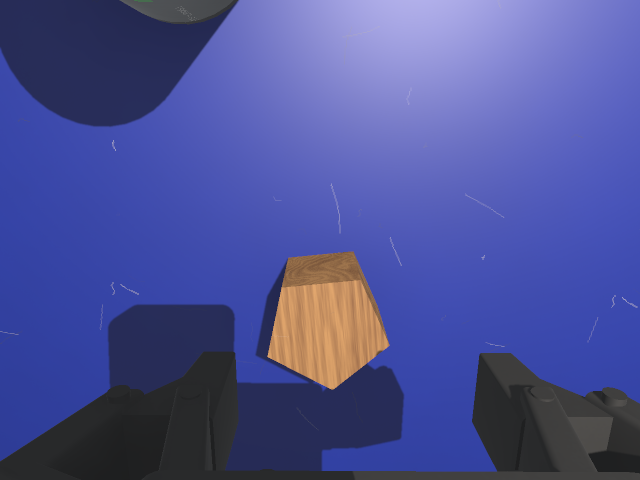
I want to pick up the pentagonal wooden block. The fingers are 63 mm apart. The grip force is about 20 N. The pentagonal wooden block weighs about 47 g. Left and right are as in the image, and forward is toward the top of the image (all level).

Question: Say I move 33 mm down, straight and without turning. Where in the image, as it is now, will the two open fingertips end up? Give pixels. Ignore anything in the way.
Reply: [254, 330] and [442, 331]

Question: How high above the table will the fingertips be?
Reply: 81 mm

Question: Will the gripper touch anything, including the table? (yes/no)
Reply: no

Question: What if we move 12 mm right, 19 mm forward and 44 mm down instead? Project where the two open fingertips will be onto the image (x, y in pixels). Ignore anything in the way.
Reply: [292, 266] and [474, 267]

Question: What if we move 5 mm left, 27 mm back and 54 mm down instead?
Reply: [251, 368] and [410, 369]

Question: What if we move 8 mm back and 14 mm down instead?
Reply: [246, 383] and [457, 384]

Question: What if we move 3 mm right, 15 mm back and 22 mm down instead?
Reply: [260, 387] and [457, 388]

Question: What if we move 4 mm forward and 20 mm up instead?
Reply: [220, 422] and [506, 423]

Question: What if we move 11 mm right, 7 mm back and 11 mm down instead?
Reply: [284, 387] and [499, 388]
